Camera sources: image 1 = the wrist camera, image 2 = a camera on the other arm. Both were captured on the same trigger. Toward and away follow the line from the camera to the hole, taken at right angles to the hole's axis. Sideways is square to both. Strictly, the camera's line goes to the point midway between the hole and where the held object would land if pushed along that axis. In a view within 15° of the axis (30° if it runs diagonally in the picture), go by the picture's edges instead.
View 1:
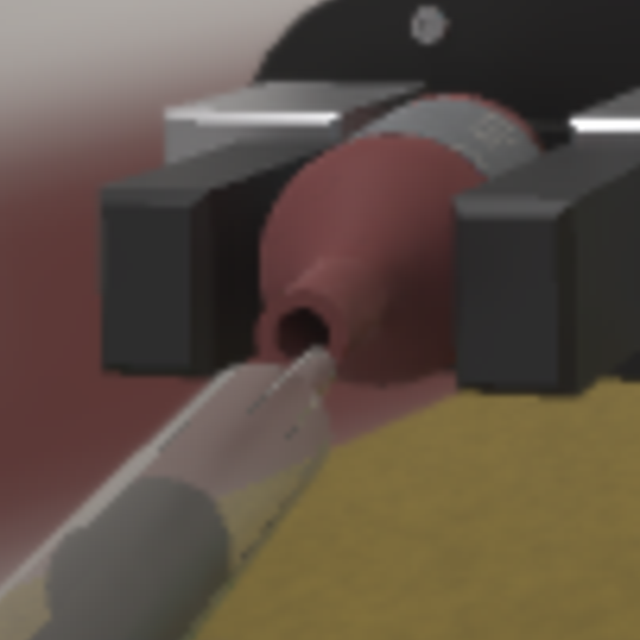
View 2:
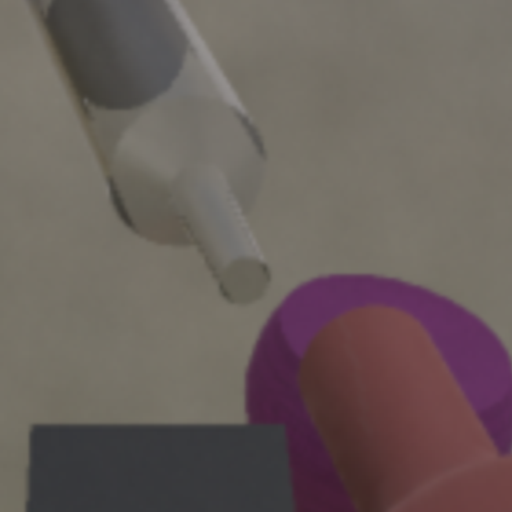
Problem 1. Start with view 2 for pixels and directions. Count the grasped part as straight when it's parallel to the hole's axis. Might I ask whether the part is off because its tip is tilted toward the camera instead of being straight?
Yes

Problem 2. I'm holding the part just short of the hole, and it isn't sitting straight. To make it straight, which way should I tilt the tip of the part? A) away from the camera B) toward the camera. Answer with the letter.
A

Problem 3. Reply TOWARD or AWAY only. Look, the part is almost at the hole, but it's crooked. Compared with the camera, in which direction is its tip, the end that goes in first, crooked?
TOWARD

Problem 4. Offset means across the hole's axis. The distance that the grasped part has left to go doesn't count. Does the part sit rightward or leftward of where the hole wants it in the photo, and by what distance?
Leftward, 4 mm

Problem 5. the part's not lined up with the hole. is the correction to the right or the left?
to the right

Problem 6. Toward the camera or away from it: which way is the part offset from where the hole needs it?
Toward

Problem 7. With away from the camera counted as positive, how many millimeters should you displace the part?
2 mm

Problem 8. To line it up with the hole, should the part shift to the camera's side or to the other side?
the other side
